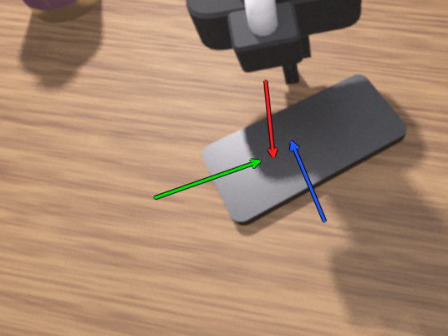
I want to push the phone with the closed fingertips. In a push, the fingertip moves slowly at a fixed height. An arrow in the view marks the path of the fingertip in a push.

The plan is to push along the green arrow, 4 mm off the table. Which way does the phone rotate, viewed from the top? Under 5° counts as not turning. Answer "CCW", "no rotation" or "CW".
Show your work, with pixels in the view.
The push goes from [155, 197] to [258, 161].
In the view, it goes mostly right.
The center of mass is at [306, 143].
The push's line passes through the center of mass.
Pushing right, through the center of mass, slides it with almost no turn.
Answer: no rotation
